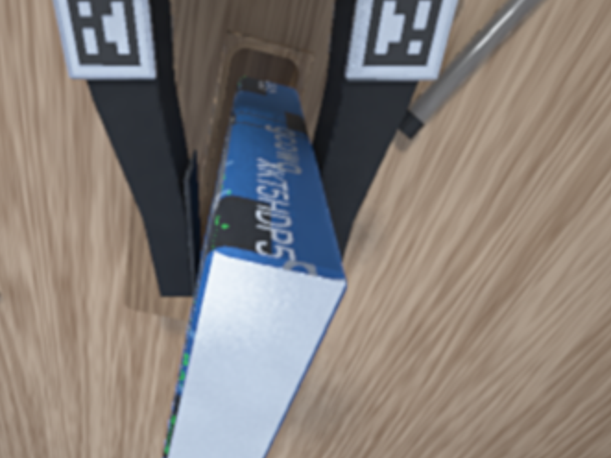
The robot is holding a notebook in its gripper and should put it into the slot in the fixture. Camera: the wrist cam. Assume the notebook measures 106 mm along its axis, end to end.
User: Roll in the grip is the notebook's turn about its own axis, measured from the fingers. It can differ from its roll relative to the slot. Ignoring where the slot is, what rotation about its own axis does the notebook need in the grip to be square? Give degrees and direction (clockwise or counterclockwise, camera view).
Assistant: 13° counterclockwise
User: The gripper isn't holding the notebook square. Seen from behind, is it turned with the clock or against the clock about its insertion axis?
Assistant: It's turned with the clock.
